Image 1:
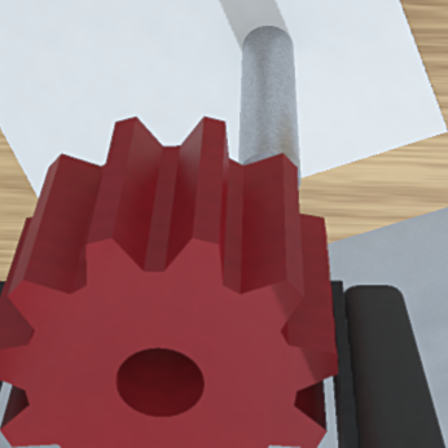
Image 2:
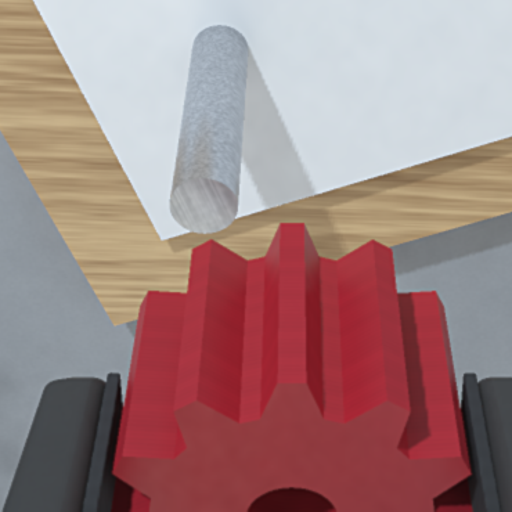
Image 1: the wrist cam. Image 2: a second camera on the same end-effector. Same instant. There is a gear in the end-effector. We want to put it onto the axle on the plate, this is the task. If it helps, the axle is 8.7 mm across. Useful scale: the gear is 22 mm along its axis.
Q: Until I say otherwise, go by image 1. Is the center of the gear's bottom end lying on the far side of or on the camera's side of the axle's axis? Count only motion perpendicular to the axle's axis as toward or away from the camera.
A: camera's side
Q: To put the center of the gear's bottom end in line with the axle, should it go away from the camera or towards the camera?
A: away
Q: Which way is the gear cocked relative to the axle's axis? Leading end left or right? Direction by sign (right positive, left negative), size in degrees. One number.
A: 0
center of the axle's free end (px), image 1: [269, 179]
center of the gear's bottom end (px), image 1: [176, 244]
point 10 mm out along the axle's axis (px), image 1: [269, 223]
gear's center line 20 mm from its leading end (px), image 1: [162, 365]
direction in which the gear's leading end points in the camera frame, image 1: [0.02, -0.38, 0.92]
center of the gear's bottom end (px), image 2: [291, 349]
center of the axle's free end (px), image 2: [203, 206]
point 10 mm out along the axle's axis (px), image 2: [198, 258]
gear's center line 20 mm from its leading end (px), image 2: [291, 498]
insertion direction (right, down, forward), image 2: [0.00, -0.46, 0.89]
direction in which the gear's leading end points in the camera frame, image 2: [0.00, -0.46, 0.89]
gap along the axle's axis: 20.2 mm
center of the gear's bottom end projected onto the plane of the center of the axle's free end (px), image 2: [292, 233]
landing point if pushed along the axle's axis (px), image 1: [186, 152]
